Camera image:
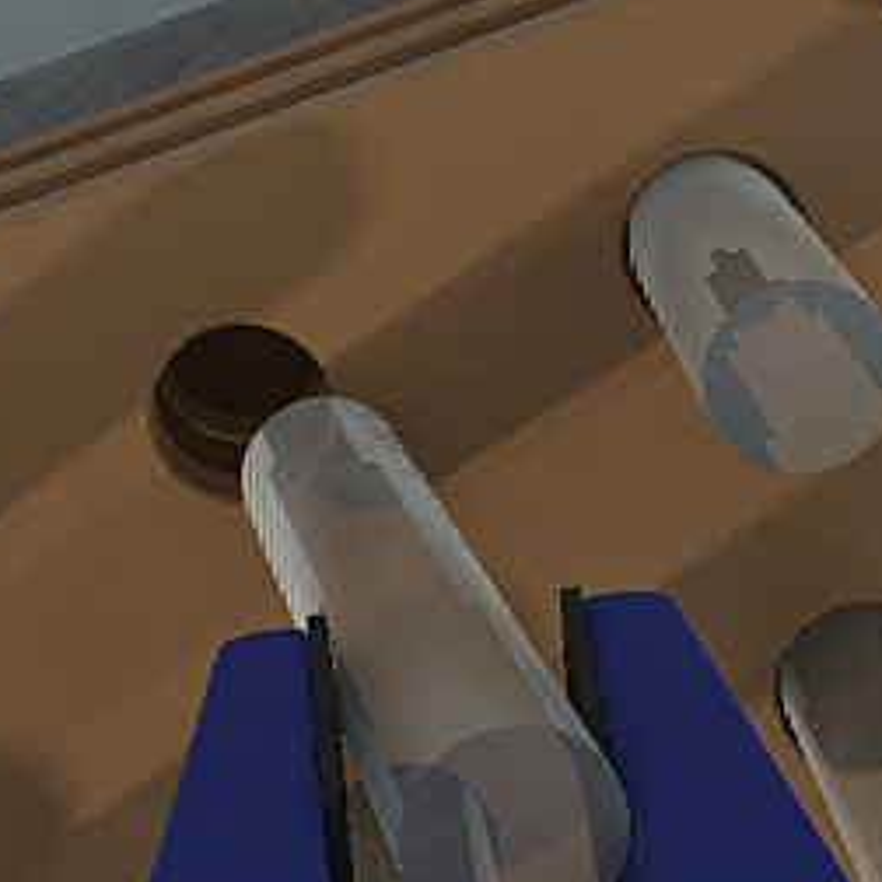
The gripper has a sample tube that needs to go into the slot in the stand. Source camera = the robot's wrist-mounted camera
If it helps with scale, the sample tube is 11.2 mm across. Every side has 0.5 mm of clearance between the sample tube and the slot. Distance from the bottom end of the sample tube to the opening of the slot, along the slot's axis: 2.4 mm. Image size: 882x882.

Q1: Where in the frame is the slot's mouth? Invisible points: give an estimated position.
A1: (242, 413)
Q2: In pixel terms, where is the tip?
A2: (322, 474)
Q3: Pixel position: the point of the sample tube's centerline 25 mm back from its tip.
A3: (381, 586)
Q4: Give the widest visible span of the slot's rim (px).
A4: 181 px
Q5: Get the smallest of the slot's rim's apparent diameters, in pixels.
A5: 174 px
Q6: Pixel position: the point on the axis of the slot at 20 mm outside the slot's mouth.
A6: (239, 498)
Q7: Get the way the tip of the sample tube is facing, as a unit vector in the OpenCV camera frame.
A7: [-0.15, -0.26, 0.96]
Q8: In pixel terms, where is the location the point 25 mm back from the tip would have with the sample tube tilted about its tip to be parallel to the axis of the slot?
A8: (329, 591)
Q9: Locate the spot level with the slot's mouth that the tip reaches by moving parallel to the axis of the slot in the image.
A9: (322, 464)
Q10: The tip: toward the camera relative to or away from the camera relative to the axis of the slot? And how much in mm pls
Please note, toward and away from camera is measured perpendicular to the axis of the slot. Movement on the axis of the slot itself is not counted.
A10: Away, 3.6 mm
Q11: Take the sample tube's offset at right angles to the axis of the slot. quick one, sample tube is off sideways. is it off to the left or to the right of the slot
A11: to the right
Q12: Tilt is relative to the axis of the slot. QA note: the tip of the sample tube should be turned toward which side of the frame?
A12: Right
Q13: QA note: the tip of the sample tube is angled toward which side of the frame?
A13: Left
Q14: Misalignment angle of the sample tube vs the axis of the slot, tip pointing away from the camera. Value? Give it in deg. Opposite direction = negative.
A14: 1
